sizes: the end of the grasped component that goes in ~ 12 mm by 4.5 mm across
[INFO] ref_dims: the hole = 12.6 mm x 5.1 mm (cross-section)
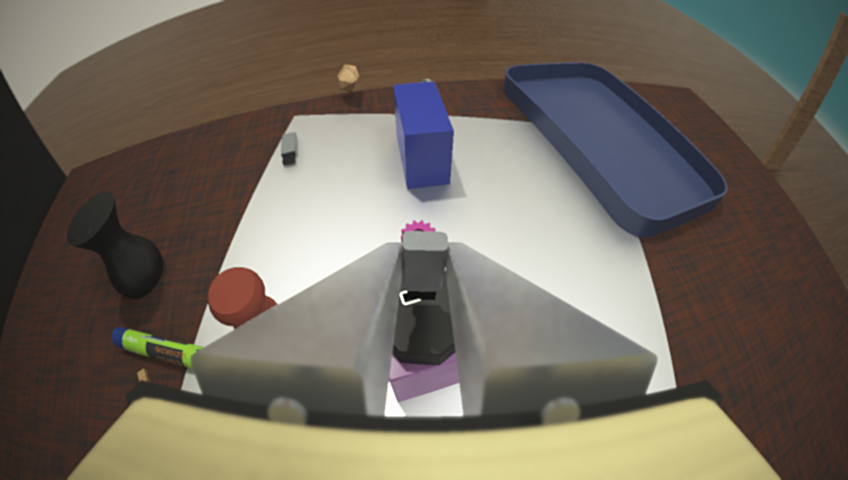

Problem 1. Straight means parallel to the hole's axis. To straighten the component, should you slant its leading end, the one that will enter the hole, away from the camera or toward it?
toward
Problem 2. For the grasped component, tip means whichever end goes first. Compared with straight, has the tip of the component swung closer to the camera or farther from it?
farther
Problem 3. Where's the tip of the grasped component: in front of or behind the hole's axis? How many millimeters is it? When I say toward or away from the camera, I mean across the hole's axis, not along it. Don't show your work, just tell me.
In front, 4.6 mm
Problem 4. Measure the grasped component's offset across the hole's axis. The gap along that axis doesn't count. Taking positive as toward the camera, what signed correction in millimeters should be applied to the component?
-4.6 mm
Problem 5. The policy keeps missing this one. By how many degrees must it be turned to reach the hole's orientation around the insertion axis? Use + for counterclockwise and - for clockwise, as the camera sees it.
18°
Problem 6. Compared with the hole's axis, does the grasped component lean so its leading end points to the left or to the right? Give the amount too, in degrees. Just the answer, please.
Left, 2 degrees
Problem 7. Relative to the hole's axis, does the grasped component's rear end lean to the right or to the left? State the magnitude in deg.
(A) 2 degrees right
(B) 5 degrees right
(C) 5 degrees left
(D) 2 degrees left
A
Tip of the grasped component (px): [421, 295]
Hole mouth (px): [416, 294]
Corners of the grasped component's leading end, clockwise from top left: [407, 290], [435, 290], [435, 300], [407, 299]
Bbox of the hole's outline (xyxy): [401, 286, 431, 303]
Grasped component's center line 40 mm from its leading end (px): [424, 247]
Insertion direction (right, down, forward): [0.00, 0.60, 0.80]
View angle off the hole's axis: 28 degrees
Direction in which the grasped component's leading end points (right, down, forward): [-0.04, 0.53, 0.85]
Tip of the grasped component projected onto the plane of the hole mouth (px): [421, 303]
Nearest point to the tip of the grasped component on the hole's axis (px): [416, 285]
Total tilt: 5 degrees
